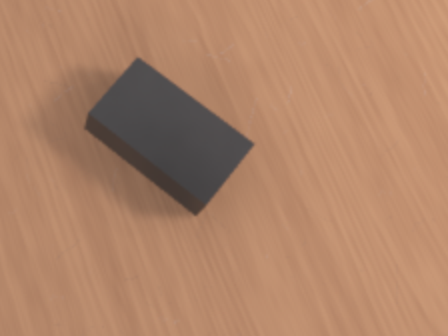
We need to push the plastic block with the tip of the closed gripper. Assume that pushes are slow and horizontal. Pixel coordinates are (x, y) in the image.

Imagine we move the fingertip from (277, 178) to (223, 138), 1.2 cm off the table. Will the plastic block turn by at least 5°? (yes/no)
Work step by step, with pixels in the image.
In the image, it goes mostly left.
The center of mass is at (166, 135).
The push's line passes above the center of mass.
Pushing left, above the center of mass, turns it counterclockwise.
Answer: yes
